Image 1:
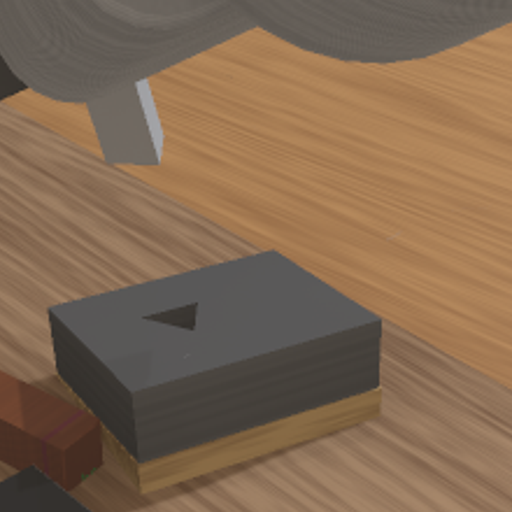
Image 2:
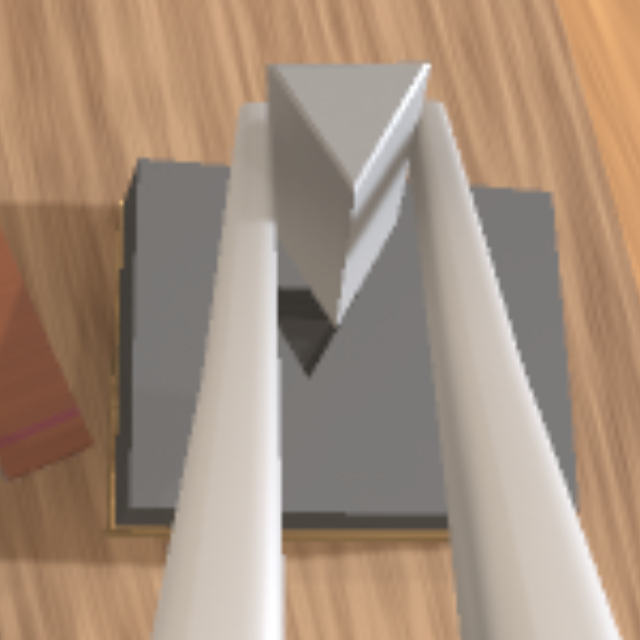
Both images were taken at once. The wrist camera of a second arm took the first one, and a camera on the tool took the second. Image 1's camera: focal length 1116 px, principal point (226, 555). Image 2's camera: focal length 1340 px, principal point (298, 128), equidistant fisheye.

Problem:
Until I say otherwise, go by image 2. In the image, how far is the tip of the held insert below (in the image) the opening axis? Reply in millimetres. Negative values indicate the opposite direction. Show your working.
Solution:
Tip at (333, 258), opening at (307, 318)
Gap along the axis ≈ 45.5 mm
Pushed straight in, it lands at (254, 356)
Its miss has a component of 41.9 px down in the image
Scale that way ≈ 6.19 px/mm
Offset = 41.9 / 6.19 = 6.8 mm
So: 6.8
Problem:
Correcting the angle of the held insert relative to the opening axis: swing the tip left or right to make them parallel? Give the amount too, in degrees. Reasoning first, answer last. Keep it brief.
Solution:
Tip at (333, 258)
30 mm back along its center line: (345, 155)
If it were straight, that would be at (411, 161)
The difference has a component of 64.0 px left
At about 9.42 px/mm, that's 64.0 / 9.42 = 6.8 mm
Its rear end leans asin(6.8 / 30) = 13° that way, so its tip points right
So: 13° left
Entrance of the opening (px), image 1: (177, 316)
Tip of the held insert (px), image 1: (143, 156)
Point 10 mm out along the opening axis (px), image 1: (174, 281)
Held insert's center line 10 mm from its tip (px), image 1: (130, 114)
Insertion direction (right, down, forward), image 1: [0.04, 0.79, 0.61]
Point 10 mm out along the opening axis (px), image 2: (324, 299)
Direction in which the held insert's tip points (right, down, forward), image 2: [-0.02, 0.44, 0.90]
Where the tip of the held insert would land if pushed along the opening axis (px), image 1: (158, 334)
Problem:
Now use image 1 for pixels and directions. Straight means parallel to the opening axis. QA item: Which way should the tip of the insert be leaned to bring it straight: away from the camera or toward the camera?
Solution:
The tip should be leaned 5° toward the camera.
